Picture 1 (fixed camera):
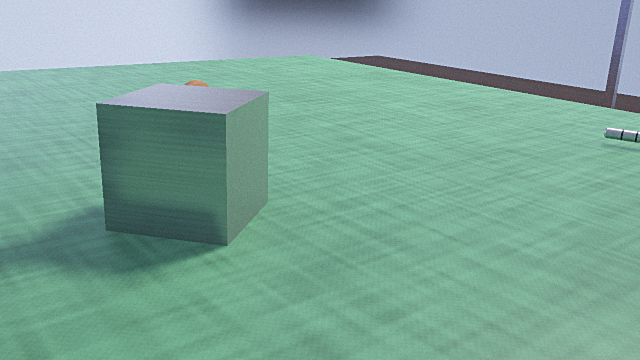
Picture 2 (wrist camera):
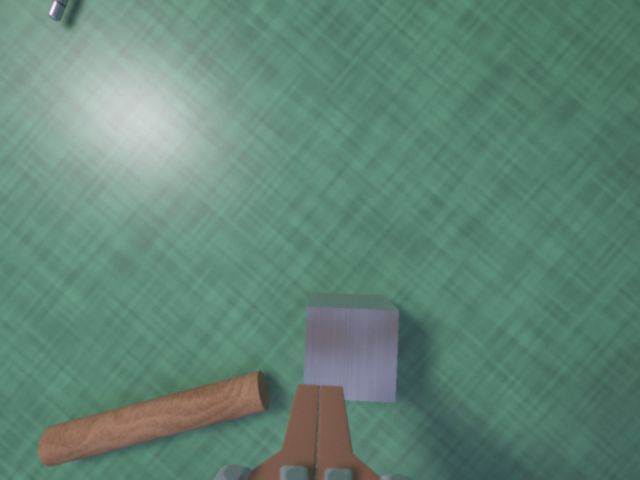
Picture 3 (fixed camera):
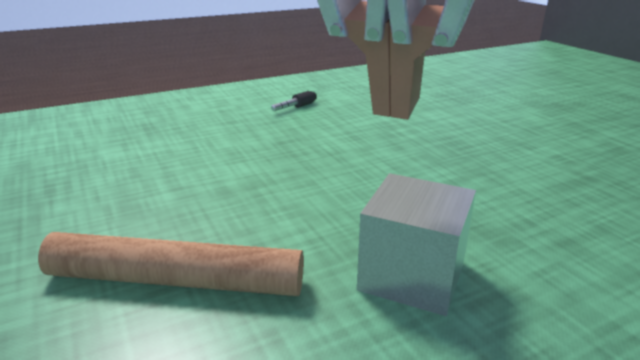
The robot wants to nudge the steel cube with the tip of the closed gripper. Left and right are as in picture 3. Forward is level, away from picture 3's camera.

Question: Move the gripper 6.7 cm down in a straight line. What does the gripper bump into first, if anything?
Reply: The steel cube
